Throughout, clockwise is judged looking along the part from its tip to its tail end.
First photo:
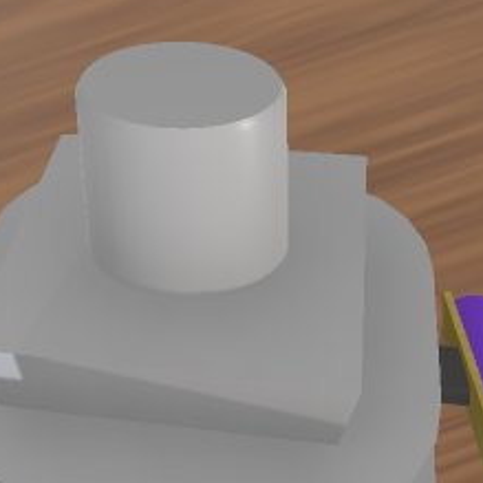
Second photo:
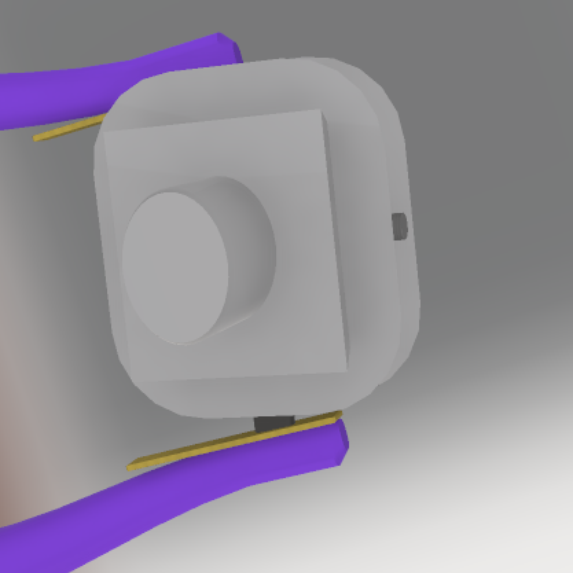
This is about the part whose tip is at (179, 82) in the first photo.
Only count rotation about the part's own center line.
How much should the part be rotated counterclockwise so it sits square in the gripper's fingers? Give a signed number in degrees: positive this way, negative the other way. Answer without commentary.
+10

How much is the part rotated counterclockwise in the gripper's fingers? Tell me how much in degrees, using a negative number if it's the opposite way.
-10
